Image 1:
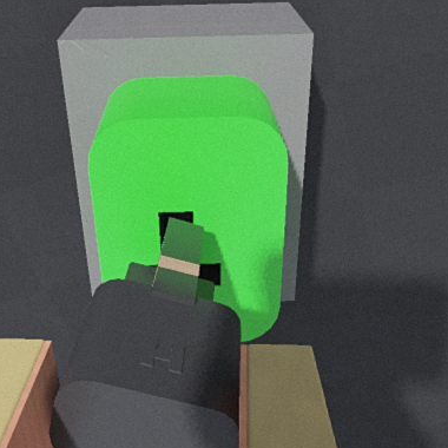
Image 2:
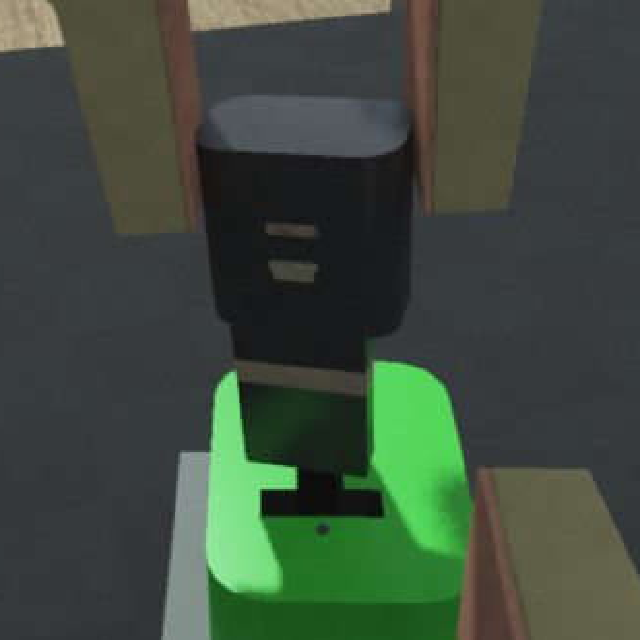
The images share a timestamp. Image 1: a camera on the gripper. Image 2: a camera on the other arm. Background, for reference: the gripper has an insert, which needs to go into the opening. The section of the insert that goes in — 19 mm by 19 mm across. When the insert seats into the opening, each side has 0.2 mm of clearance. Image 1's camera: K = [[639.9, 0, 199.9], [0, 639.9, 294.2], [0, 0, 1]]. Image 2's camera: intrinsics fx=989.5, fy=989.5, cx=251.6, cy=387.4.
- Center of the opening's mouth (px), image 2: [319, 473]
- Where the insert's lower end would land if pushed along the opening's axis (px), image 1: [176, 242]
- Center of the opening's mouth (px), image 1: [177, 250]
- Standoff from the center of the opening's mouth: 7 mm
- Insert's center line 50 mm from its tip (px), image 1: [144, 428]
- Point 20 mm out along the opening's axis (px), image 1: [176, 300]
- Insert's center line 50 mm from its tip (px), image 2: [304, 137]
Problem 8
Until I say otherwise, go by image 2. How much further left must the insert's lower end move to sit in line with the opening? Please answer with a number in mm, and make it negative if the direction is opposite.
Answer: 0
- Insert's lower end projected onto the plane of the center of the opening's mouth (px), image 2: [318, 464]
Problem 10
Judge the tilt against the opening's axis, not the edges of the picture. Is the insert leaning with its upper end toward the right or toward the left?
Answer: Its upper end is leaning toward the left.
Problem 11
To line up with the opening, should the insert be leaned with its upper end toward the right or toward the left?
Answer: Its upper end should be leaned toward the right.
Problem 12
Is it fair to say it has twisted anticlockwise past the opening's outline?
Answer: No
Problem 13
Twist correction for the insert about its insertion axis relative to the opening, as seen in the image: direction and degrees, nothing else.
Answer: counterclockwise 16°
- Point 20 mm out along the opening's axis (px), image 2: [324, 376]
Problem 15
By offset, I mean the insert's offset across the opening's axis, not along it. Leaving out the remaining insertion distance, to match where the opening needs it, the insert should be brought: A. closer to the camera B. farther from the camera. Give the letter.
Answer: A
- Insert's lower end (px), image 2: [320, 431]
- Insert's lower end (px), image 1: [176, 258]
